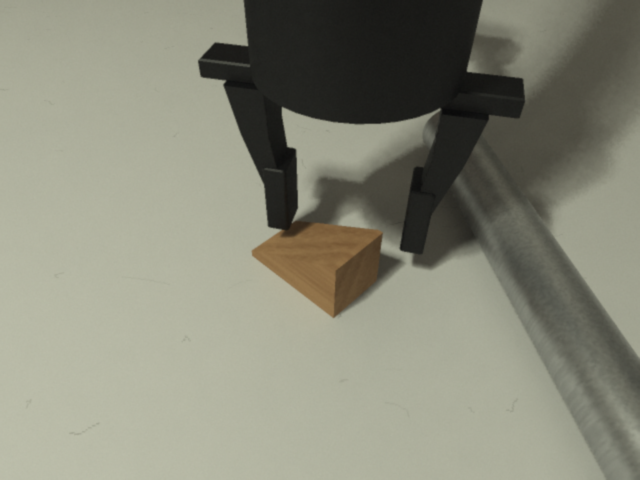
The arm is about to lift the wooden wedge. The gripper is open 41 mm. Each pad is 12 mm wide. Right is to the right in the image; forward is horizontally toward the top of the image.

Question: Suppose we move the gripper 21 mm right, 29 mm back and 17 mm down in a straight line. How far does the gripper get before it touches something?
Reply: About 6 mm
